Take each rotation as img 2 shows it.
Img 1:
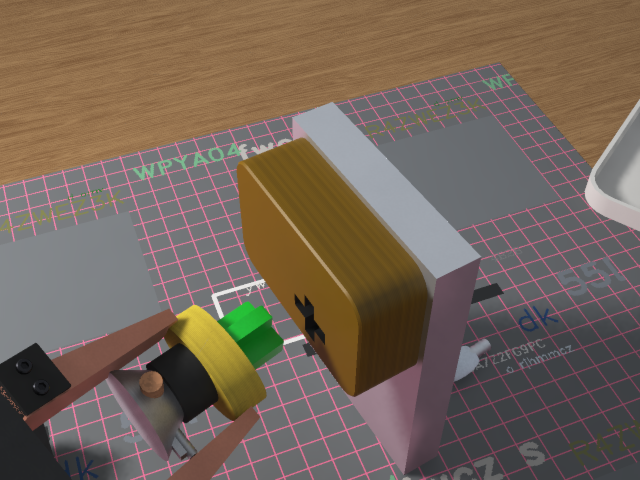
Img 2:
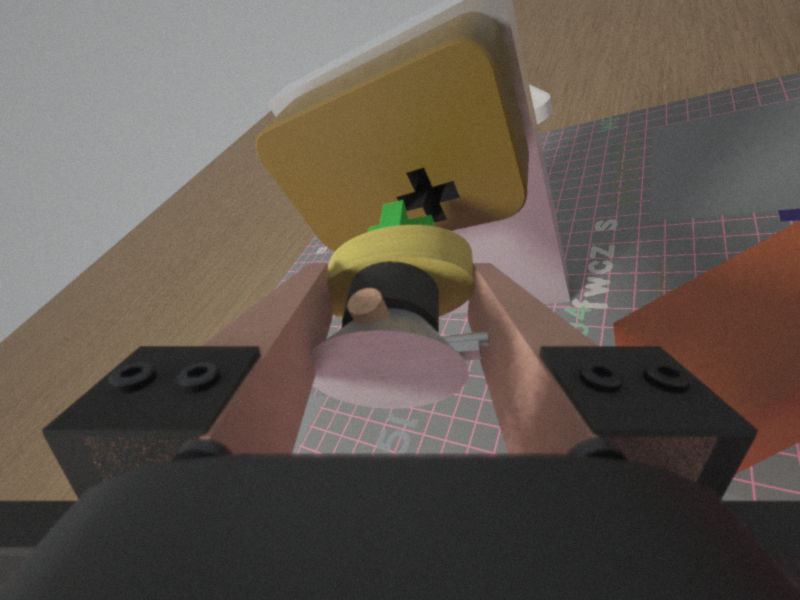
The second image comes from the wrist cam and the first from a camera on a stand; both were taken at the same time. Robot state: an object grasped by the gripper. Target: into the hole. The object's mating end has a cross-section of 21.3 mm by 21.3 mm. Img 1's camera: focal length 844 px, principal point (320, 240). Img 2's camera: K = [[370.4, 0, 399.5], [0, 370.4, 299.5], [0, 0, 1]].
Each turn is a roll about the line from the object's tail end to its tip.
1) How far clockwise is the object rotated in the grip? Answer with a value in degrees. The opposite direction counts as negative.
-16
